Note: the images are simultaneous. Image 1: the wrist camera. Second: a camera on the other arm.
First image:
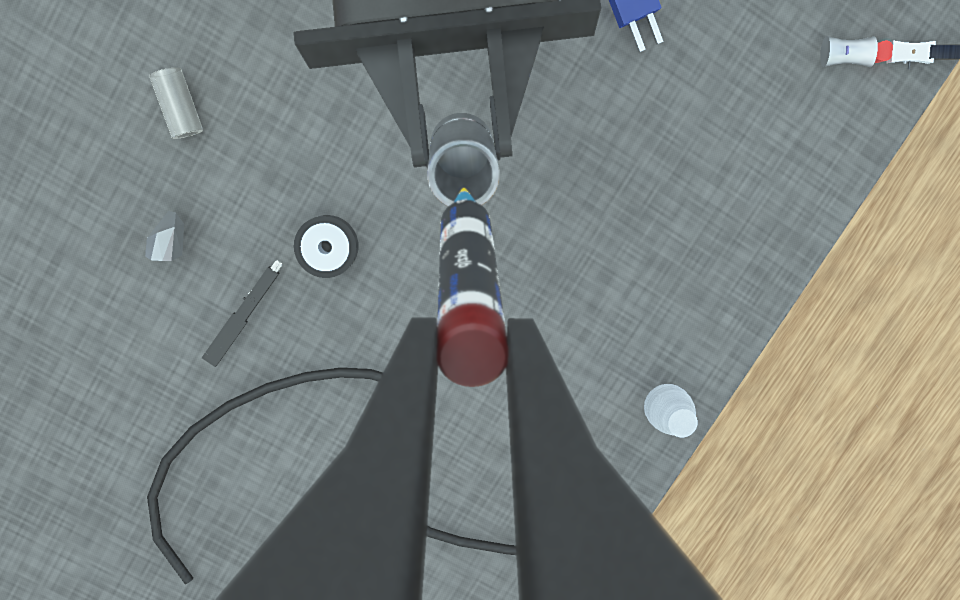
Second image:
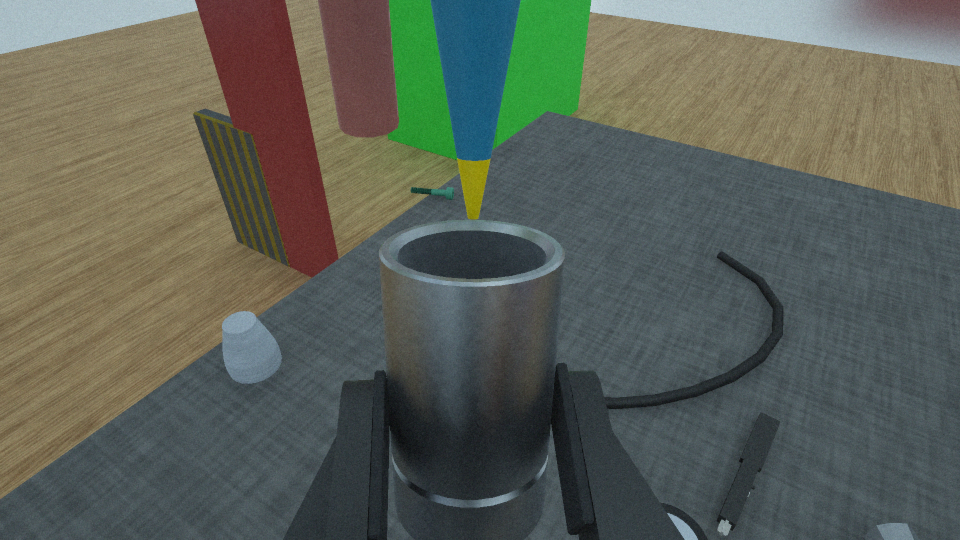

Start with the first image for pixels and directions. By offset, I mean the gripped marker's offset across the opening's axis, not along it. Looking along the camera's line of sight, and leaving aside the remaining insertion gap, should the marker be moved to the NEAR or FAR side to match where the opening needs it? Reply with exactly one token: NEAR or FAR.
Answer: NEAR

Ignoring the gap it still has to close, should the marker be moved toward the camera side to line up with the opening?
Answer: Yes
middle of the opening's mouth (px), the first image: (463, 176)
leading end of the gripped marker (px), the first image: (463, 190)
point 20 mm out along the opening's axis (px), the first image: (464, 192)
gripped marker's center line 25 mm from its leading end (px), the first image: (465, 212)
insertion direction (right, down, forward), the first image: [-0.04, -0.44, 0.90]
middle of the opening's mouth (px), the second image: (472, 246)
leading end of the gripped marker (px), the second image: (473, 217)
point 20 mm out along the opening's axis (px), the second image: (473, 103)
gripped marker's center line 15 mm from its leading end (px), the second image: (474, 115)
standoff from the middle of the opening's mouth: 2.9 mm
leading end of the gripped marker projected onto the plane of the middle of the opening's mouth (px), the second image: (472, 236)
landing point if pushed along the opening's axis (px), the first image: (463, 187)

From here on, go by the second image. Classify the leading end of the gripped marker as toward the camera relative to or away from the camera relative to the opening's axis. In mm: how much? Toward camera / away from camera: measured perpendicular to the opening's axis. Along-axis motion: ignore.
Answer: 4.6 mm away
